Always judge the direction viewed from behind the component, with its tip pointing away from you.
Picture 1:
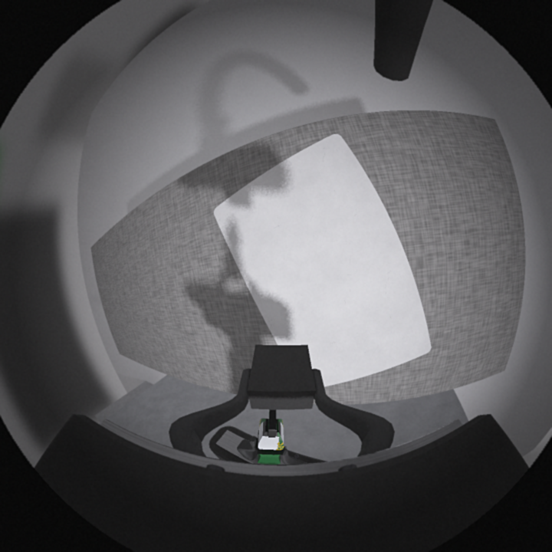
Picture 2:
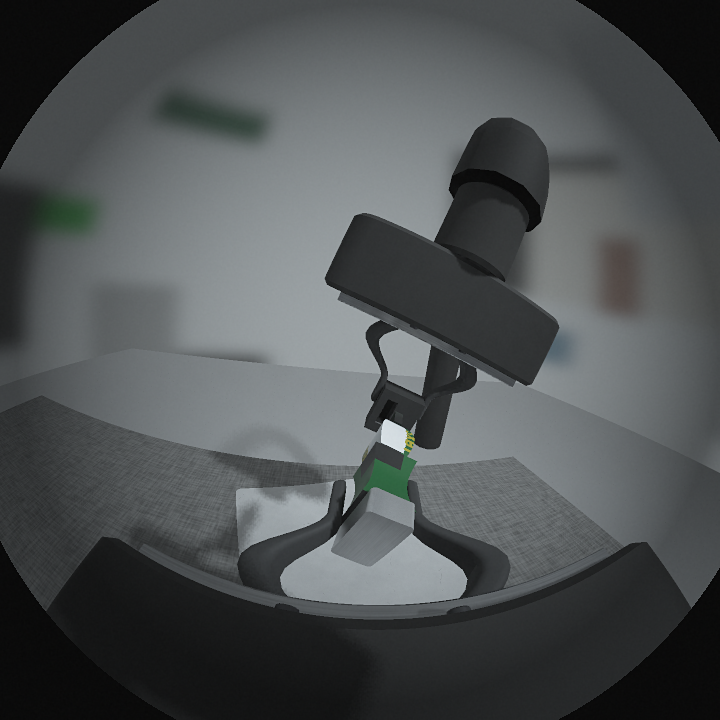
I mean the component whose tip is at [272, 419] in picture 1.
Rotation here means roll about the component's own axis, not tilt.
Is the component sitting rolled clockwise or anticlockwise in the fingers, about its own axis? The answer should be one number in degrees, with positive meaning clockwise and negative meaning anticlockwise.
27
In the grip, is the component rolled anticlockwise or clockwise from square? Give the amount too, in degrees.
Clockwise, 27°
